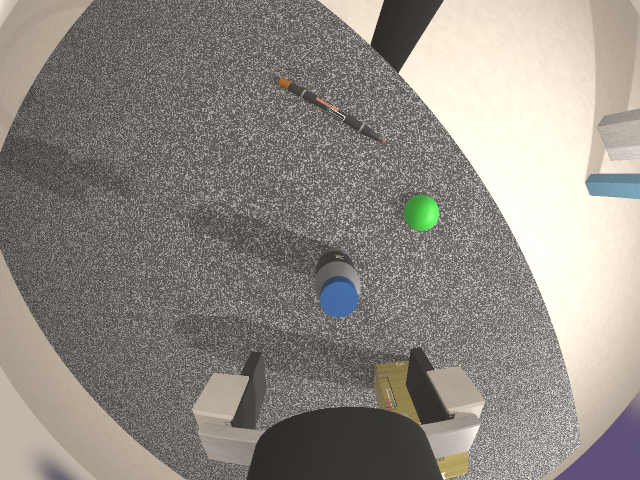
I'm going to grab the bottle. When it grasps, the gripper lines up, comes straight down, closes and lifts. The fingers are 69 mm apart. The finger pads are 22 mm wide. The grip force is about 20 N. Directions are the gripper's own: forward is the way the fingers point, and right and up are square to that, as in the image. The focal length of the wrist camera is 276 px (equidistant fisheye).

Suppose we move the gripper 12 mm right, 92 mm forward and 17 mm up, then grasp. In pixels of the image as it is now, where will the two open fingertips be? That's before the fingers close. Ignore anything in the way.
(303, 281) and (392, 278)

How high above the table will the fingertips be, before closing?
88 mm

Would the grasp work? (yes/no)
yes
